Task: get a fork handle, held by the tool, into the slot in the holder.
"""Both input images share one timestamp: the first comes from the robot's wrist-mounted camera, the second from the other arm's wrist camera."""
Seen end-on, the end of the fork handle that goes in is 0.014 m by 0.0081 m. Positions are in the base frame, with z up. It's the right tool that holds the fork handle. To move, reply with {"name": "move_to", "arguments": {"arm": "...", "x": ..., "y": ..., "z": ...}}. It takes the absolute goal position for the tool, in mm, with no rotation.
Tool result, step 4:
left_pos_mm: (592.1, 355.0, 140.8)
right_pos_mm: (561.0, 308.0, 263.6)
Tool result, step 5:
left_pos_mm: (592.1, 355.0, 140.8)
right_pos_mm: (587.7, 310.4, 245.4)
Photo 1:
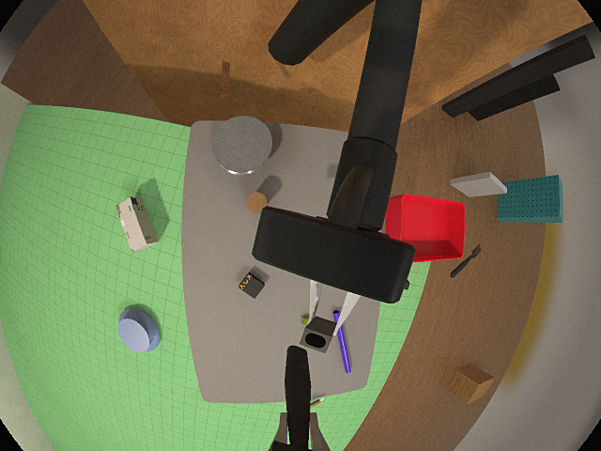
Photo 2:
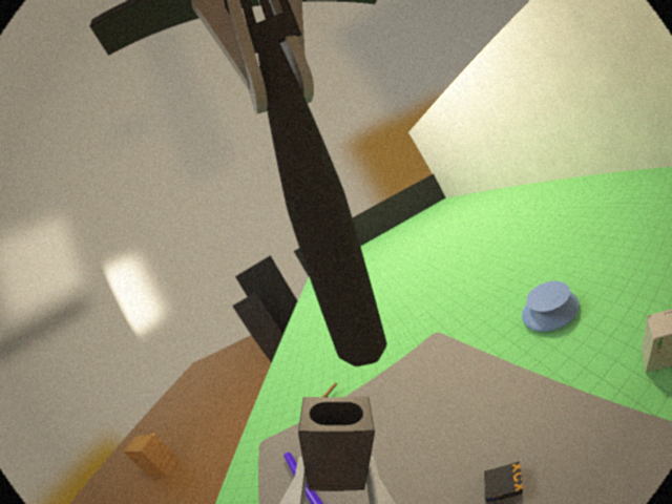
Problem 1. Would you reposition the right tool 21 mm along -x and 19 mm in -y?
{"name": "move_to", "arguments": {"arm": "right", "x": 566.7, "y": 291.4, "z": 245.4}}

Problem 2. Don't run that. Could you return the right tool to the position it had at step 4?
{"name": "move_to", "arguments": {"arm": "right", "x": 561.0, "y": 308.0, "z": 263.6}}
